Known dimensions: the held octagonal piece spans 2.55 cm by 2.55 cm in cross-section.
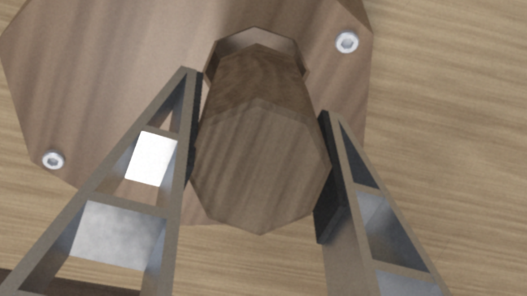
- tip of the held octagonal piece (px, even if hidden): (257, 90)
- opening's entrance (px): (255, 73)
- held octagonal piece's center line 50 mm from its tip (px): (258, 158)
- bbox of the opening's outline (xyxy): [206, 30, 304, 112]
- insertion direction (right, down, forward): [-0.03, -0.53, 0.85]
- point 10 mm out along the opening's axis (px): (255, 93)
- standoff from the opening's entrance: 11.5 mm
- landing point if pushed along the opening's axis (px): (257, 68)
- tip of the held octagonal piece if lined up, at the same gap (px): (255, 96)
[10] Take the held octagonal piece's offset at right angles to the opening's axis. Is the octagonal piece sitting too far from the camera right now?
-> No
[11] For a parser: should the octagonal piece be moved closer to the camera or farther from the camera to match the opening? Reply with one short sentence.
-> It should be moved farther from the camera.
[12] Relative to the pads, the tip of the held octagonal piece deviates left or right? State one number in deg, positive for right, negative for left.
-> 8
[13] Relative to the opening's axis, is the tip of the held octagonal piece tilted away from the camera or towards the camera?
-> away
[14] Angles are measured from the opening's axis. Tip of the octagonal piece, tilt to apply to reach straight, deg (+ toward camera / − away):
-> 20°
